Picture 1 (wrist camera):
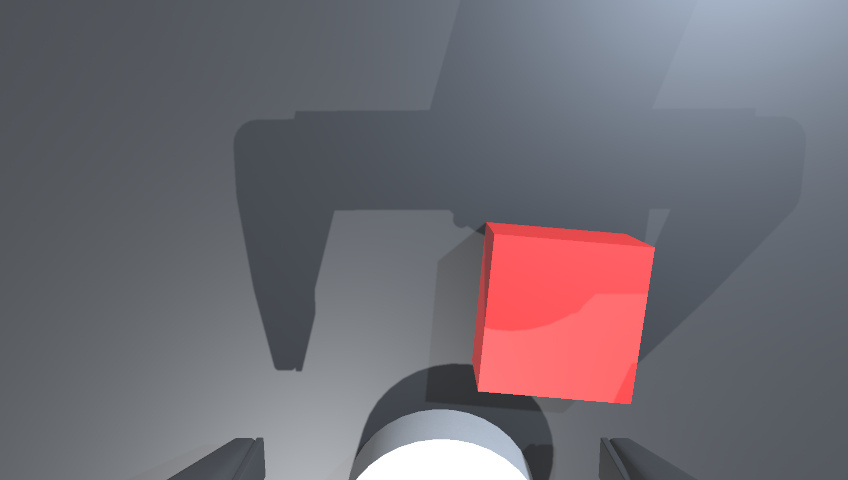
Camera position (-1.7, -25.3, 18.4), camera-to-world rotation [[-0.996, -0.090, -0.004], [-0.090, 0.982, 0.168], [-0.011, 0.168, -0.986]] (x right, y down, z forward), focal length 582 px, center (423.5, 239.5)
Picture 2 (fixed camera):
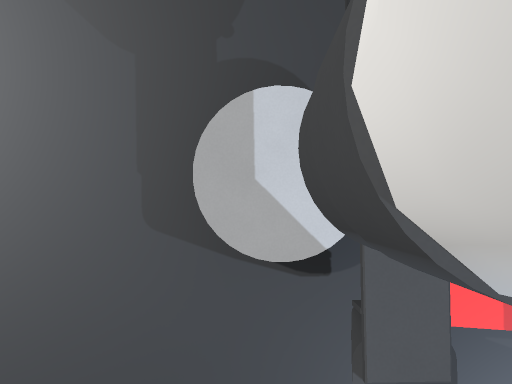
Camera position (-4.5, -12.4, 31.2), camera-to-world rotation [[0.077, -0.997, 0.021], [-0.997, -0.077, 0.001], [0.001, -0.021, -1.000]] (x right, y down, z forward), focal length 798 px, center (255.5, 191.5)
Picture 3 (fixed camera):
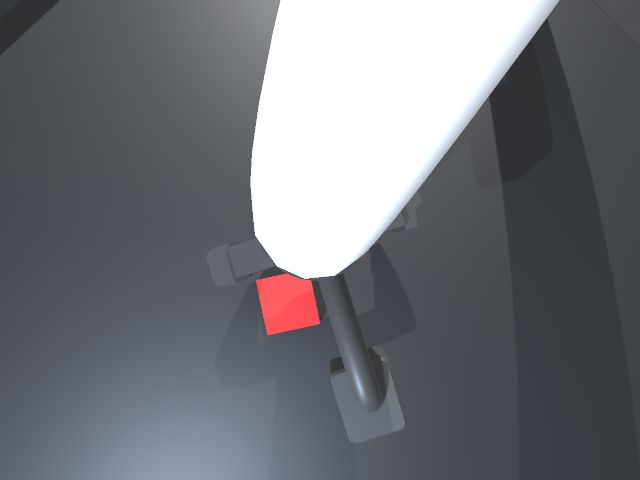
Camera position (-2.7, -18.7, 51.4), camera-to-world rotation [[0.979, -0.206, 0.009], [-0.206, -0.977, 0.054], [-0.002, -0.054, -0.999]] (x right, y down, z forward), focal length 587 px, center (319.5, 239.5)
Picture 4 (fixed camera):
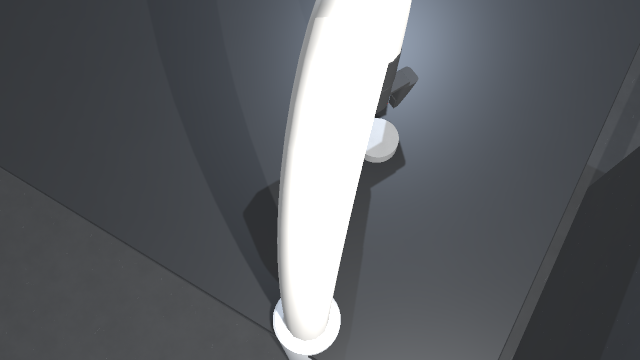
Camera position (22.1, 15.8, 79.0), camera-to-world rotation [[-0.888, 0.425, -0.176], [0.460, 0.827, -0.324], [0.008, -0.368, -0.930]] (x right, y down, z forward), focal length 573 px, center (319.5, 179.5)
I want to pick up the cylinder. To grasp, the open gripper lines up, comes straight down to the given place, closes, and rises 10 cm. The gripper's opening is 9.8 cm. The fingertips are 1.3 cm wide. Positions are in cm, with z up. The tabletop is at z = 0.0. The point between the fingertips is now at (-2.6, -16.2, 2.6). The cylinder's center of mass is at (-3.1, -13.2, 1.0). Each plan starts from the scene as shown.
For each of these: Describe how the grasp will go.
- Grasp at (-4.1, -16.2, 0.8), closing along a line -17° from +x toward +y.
It slips out as the fingers close.
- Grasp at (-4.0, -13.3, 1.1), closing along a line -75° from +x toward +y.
It's held firmly, and lifts cleanly.
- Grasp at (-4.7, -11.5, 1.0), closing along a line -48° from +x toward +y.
A finger hits the cylinder on the way in.
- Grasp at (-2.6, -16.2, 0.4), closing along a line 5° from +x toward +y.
A finger catches its edge, and pushes it aside.
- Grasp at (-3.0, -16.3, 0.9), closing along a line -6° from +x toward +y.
It slips out as the fingers close.
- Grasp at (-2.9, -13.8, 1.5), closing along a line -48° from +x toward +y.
It's held firmly, and lifts cleanly.
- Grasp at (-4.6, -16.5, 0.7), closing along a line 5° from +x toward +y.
A finger catches its edge, and pushes it aside.
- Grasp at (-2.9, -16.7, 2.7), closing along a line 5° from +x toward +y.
The fingers miss it, and close on air.
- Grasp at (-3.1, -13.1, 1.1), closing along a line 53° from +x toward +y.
A finger hits the block on the way in.
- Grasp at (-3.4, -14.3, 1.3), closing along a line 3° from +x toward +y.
It's held firmly, and lifts cleanly.
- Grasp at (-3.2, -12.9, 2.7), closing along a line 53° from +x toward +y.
The fingers miss it, and close on air.
